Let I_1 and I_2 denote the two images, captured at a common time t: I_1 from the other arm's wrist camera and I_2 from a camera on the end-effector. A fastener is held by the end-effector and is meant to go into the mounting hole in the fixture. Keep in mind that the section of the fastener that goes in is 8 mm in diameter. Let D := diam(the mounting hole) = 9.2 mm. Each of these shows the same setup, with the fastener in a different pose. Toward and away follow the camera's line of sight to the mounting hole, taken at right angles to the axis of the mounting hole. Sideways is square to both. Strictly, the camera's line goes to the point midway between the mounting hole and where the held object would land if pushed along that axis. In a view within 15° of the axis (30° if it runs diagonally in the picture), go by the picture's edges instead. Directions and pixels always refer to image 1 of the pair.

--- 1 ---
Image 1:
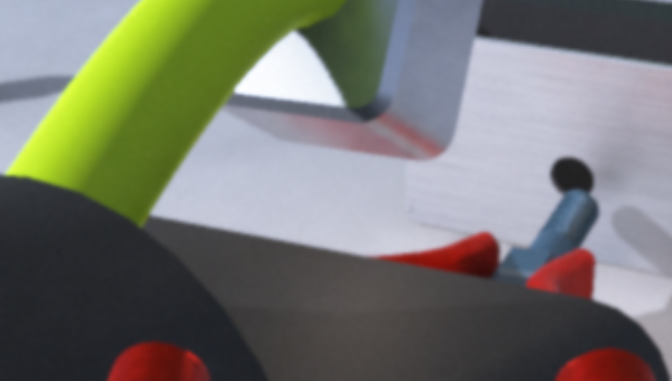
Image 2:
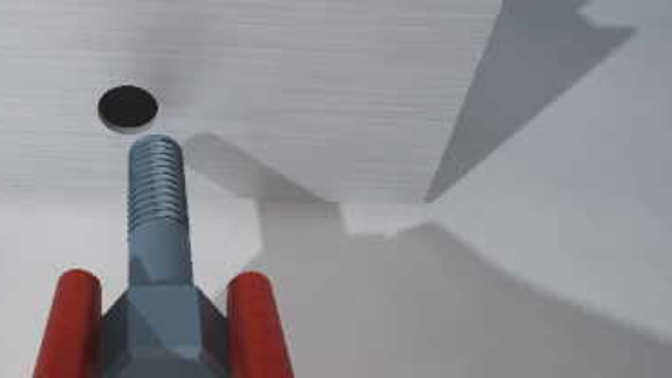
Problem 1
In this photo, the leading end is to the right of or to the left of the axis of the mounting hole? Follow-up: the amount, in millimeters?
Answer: 4.8 mm right
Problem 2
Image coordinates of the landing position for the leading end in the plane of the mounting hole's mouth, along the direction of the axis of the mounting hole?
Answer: [592, 192]
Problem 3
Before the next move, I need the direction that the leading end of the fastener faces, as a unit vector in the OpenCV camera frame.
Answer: [0.43, -0.35, 0.83]

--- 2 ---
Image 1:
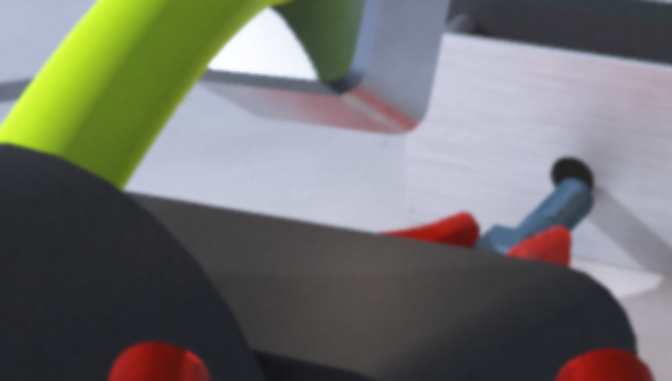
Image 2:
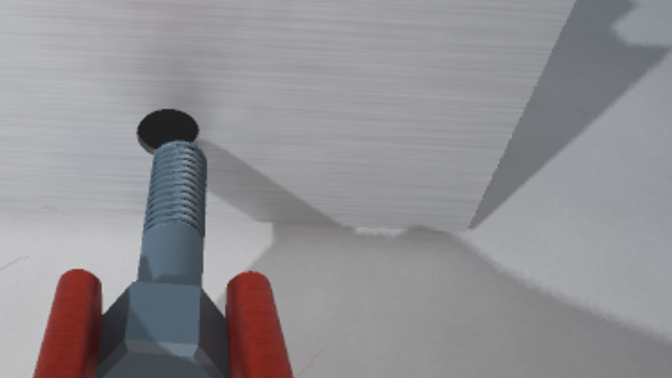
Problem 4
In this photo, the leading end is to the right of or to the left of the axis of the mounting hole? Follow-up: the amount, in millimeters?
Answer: 2.9 mm right
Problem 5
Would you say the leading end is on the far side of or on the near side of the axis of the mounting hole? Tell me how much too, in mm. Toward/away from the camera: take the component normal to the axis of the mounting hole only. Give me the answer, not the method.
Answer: 1.1 mm to the far side
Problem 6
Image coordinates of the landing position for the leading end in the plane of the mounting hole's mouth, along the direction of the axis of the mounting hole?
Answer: [581, 191]
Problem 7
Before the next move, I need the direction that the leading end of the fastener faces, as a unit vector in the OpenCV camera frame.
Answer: [0.53, -0.30, 0.80]

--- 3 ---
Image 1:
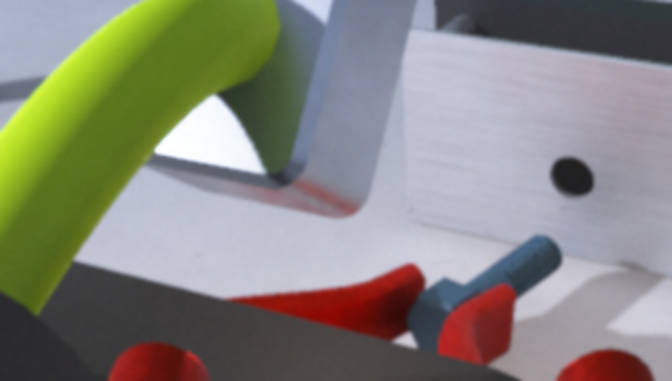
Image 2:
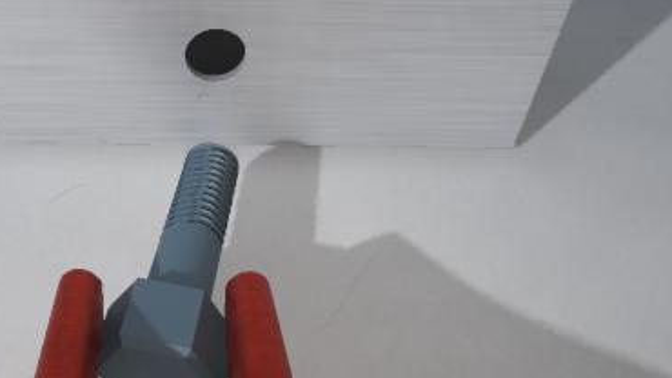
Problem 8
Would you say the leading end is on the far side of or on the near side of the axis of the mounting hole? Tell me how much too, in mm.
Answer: 8.9 mm to the far side
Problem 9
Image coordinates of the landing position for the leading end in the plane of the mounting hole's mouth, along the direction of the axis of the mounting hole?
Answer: [568, 223]
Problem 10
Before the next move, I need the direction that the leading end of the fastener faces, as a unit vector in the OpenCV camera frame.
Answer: [0.65, -0.28, 0.71]

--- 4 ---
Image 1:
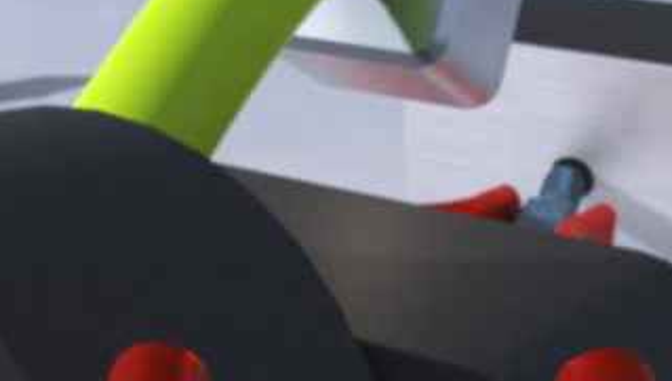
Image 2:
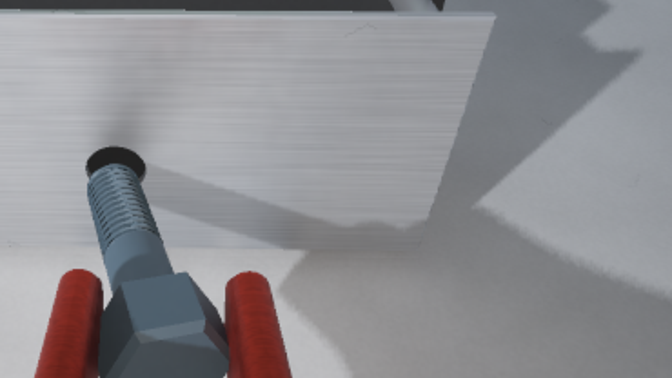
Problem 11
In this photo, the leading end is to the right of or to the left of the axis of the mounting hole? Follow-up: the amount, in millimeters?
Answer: 0.4 mm left
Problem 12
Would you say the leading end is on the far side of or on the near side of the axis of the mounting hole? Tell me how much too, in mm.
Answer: 0.2 mm to the near side
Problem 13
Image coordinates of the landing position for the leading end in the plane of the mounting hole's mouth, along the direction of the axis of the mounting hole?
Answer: [571, 176]
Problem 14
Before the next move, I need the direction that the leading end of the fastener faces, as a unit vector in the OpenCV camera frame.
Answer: [0.24, -0.19, 0.95]
